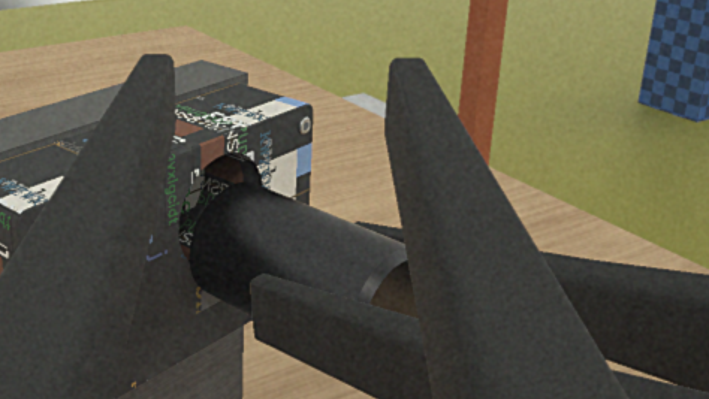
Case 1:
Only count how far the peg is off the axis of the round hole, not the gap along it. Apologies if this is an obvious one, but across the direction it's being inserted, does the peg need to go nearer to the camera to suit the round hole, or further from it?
nearer
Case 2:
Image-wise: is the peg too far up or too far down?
Too far down
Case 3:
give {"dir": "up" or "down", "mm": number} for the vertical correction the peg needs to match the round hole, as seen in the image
{"dir": "up", "mm": 5.5}
